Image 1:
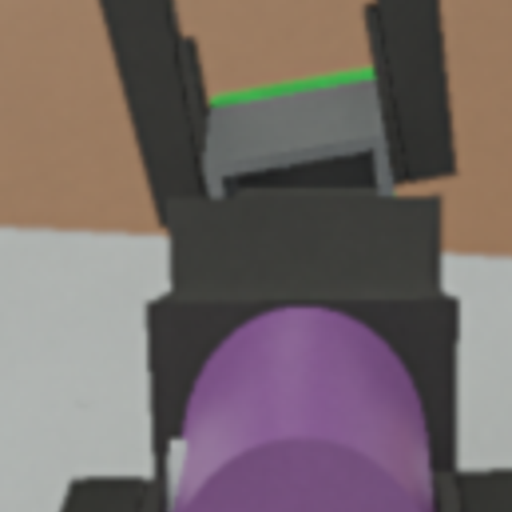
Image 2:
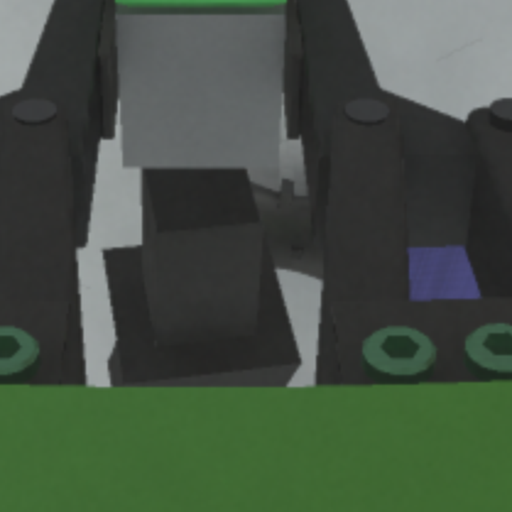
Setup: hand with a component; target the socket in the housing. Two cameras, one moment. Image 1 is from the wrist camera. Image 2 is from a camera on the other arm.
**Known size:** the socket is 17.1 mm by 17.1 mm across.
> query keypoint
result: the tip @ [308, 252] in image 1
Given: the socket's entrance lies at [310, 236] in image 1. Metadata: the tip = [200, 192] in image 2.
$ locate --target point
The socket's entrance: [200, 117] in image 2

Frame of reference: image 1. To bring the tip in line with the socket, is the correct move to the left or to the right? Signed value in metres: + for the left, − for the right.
-0.0003

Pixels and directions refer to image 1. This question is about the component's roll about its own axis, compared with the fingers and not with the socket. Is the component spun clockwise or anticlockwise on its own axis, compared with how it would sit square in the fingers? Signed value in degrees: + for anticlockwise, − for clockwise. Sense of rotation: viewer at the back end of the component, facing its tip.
0

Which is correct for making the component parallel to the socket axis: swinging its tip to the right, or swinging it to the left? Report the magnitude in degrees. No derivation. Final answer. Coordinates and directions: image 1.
Left, 1 degree

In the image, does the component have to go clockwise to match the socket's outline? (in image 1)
No.

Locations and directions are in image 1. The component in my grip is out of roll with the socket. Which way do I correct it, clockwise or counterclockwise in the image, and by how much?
Counterclockwise, by 9°.

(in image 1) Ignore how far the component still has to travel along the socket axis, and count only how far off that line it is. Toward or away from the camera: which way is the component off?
Toward the camera

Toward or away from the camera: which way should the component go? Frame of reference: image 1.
Away from the camera
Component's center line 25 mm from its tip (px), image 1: [306, 339]
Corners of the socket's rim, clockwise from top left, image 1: [220, 178], [372, 150], [397, 293], [250, 319]
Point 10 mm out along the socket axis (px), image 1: [311, 265]
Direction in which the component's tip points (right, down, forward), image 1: [0.01, -0.43, 0.90]
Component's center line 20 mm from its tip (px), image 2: [198, 288]
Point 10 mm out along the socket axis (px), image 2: [200, 172]
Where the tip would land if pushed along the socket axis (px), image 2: [200, 127]
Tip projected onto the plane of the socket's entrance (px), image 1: [306, 218]
